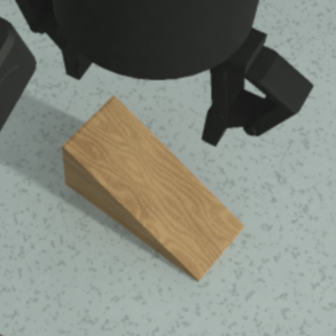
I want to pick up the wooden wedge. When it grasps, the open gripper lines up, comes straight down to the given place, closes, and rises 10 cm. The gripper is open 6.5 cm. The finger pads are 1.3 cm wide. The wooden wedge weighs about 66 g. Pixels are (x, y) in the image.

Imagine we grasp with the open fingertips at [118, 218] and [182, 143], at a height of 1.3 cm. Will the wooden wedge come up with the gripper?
Yes.
